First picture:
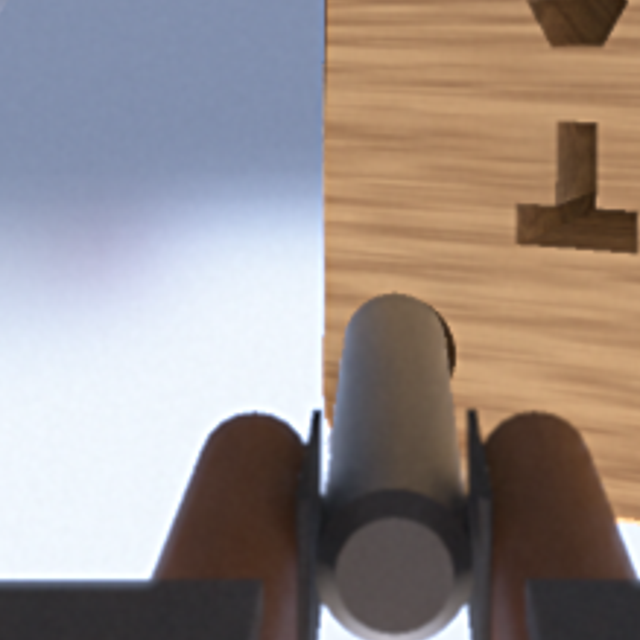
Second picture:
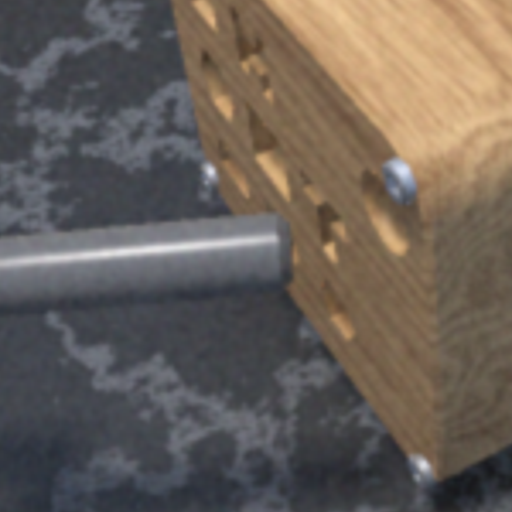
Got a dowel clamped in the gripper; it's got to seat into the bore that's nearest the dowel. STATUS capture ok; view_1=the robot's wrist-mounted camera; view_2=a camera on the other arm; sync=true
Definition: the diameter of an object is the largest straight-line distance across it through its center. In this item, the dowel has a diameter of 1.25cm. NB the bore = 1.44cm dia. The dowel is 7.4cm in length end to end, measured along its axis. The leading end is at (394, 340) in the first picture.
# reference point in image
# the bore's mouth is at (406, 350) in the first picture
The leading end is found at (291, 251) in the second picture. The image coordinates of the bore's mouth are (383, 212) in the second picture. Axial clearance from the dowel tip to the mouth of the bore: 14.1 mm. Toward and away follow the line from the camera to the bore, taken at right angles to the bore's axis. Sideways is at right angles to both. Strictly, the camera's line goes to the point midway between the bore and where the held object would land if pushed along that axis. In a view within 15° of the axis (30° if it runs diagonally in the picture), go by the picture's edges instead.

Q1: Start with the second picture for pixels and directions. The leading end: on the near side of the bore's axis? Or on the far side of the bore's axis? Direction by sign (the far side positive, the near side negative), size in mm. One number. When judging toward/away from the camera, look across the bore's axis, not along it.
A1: 7

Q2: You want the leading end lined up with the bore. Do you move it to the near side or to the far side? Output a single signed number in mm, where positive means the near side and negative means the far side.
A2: 7

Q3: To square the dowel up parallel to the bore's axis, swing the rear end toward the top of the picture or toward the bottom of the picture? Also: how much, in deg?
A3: Down, 19.5 deg

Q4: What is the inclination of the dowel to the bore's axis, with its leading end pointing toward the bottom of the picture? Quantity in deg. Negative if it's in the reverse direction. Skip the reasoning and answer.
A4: 19.5

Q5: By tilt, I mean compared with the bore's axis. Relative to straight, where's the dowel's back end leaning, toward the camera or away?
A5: It's leaning away from the camera.
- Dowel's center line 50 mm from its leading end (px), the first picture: (394, 473)
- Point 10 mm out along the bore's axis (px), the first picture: (373, 367)
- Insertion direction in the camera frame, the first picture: [0.43, 0.02, 0.90]
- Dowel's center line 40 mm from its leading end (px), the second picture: (41, 273)
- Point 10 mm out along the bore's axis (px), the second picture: (326, 238)
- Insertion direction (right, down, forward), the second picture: [0.85, -0.41, 0.34]
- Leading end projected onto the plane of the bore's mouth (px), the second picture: (370, 215)
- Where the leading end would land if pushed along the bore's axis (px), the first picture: (440, 318)

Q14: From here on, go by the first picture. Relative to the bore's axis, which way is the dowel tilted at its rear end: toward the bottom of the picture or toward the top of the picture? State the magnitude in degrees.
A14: Down, 12.8 deg

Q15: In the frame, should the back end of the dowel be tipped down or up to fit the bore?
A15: up
